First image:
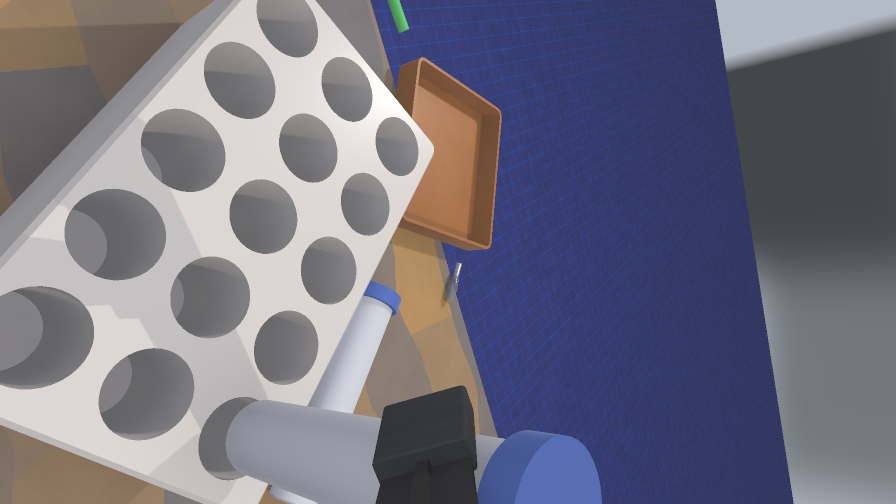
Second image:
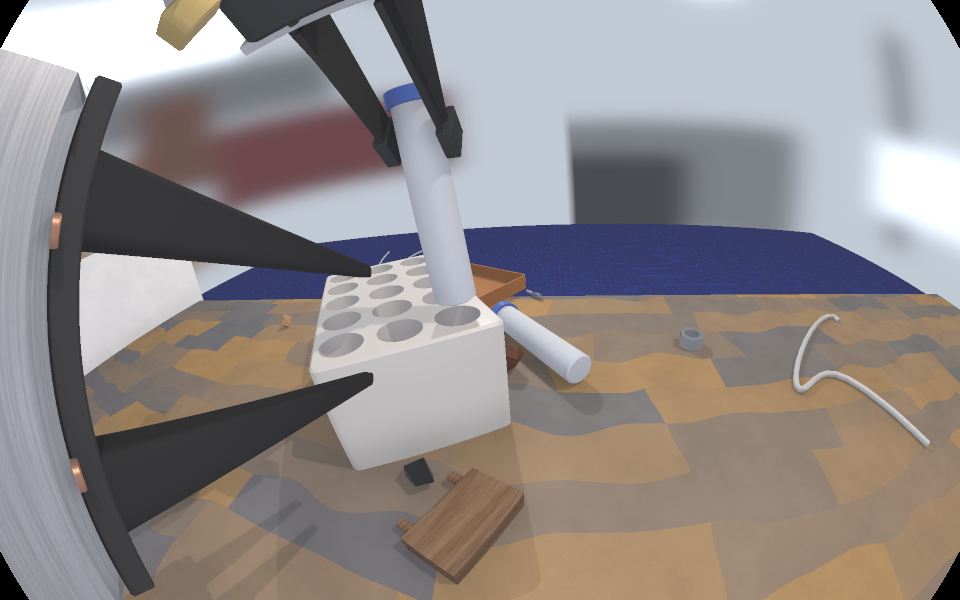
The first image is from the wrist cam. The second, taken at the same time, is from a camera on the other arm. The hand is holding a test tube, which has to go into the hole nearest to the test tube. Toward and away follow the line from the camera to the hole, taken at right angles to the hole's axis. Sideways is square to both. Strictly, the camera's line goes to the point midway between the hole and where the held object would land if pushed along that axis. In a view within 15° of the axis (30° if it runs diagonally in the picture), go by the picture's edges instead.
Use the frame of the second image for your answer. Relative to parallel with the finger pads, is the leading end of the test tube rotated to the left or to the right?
right

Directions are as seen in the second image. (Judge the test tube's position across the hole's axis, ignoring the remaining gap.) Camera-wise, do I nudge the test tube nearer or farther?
nearer

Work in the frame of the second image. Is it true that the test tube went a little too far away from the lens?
Yes

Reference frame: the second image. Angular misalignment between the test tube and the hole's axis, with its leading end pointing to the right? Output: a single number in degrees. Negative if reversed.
+4.7

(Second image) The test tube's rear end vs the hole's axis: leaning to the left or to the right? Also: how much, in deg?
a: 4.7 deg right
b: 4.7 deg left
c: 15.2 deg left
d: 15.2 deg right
b

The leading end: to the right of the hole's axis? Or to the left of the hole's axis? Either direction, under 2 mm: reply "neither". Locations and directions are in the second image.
neither

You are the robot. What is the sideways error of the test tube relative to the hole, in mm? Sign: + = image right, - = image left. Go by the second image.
+1 mm

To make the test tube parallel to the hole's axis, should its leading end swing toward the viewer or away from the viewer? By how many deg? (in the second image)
1.2 deg toward

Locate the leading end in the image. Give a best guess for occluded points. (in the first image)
x=260, y=437

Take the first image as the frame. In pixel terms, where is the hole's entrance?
x=238, y=437

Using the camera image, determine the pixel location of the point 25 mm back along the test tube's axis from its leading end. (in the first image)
x=293, y=445

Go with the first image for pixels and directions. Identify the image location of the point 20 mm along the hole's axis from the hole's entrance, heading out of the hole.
x=265, y=446

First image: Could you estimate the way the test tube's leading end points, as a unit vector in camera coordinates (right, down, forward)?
[-0.71, 0.11, 0.70]

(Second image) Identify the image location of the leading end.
x=455, y=297

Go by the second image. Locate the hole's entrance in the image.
x=457, y=315

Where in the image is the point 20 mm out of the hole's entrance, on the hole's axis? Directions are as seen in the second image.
x=453, y=288

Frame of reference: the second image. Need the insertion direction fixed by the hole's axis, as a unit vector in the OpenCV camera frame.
[0.10, 0.92, 0.39]

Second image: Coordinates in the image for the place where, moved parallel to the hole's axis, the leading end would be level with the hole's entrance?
x=458, y=313

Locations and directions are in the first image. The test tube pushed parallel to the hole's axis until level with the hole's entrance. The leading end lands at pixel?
x=244, y=432
